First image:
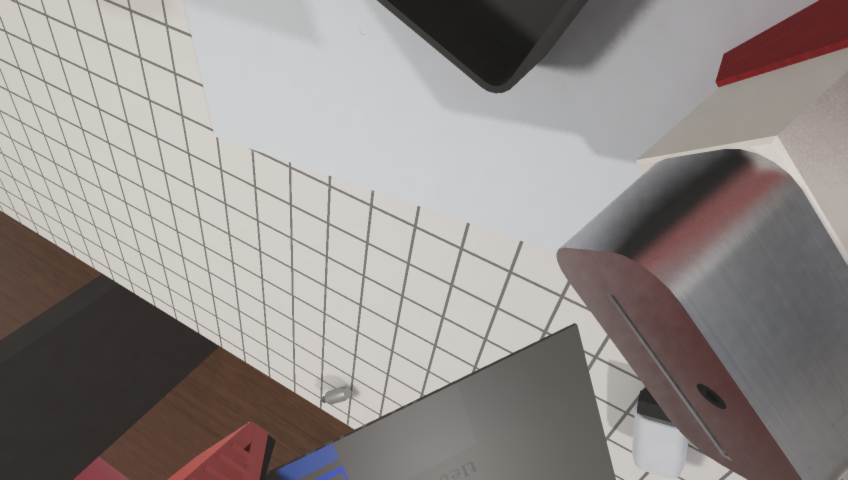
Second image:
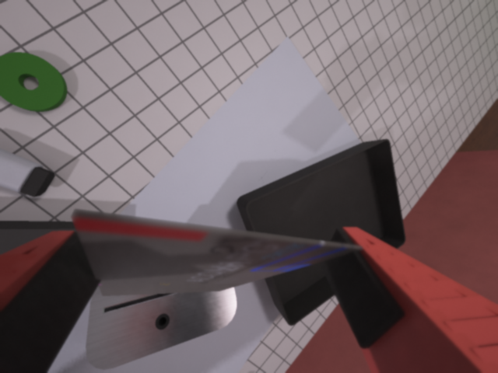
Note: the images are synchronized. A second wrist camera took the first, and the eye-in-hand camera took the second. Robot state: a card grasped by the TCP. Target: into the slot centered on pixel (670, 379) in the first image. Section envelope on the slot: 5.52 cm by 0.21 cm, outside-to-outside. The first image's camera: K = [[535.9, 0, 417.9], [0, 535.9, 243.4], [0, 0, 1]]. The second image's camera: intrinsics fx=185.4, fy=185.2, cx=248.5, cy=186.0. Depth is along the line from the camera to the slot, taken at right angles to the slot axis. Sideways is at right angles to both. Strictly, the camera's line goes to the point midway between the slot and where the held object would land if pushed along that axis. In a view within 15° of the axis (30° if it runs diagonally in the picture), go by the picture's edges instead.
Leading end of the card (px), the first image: (600, 419)
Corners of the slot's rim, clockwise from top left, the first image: (608, 295), (613, 296), (729, 458), (722, 455)
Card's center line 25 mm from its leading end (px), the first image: (509, 467)
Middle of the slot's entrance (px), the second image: (161, 294)
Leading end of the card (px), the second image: (169, 292)
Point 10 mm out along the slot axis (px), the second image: (158, 294)
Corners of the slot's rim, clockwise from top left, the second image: (104, 307), (208, 280), (209, 283), (104, 312)
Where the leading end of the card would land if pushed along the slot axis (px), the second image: (173, 293)
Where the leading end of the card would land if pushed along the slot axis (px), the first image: (659, 361)

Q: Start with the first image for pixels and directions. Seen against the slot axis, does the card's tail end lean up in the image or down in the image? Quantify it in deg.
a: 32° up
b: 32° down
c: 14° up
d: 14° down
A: c

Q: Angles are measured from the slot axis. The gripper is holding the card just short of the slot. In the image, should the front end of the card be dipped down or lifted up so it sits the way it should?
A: up

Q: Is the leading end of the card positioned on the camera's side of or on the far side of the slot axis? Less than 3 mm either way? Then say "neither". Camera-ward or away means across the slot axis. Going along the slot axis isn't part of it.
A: Camera's side

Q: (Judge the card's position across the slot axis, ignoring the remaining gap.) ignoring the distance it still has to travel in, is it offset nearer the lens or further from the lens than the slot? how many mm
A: nearer the lens, 4 mm

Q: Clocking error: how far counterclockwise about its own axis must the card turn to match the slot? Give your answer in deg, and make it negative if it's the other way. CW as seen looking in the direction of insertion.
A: 12

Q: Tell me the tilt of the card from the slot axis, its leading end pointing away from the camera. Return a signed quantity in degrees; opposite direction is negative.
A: 10

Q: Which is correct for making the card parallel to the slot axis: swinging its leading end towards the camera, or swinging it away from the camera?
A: Towards
